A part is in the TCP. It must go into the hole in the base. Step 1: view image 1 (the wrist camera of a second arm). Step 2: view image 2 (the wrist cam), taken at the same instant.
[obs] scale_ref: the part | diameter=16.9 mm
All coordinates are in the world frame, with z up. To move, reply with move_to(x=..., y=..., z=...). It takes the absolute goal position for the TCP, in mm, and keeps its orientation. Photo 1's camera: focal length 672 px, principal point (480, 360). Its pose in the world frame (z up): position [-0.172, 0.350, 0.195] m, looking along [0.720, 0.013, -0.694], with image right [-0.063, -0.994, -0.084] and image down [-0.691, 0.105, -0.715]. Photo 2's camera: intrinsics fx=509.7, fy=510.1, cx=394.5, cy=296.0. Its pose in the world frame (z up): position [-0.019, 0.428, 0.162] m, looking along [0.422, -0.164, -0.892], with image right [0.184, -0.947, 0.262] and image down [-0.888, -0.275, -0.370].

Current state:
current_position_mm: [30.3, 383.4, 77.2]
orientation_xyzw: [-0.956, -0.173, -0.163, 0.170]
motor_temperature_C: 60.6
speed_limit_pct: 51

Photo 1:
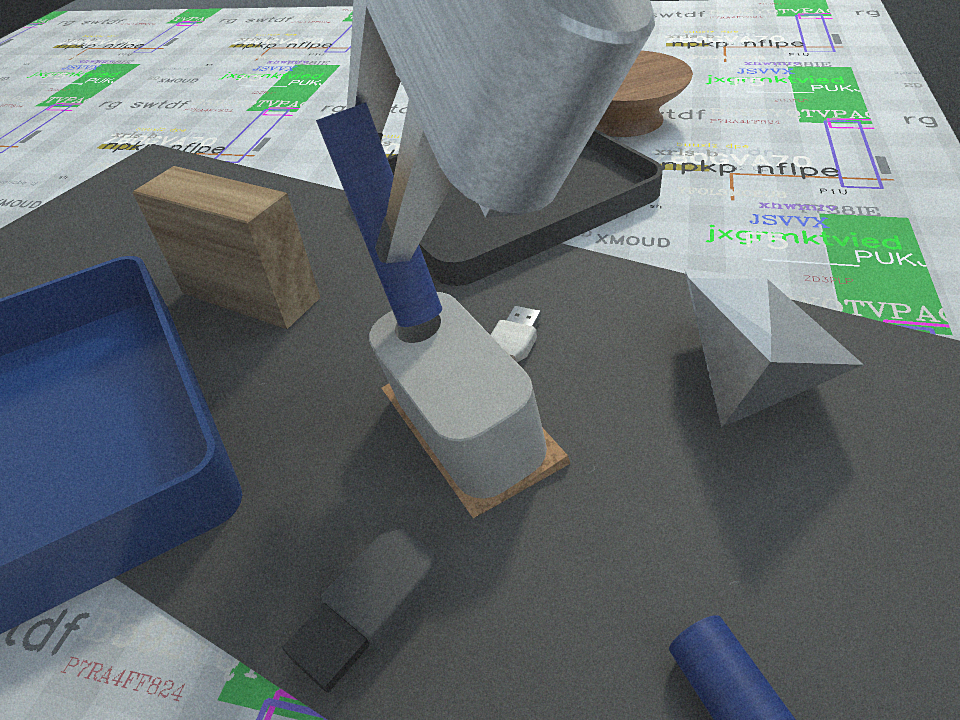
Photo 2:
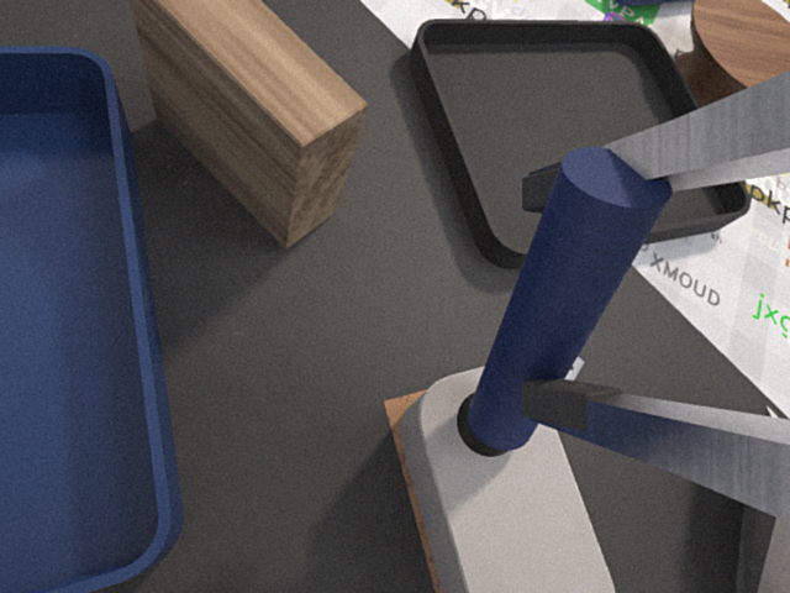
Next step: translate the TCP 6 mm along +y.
move_to(x=30.3, y=389.4, z=77.2)
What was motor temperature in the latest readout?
60.6 C
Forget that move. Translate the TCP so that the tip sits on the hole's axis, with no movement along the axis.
move_to(x=29.7, y=385.3, z=76.9)
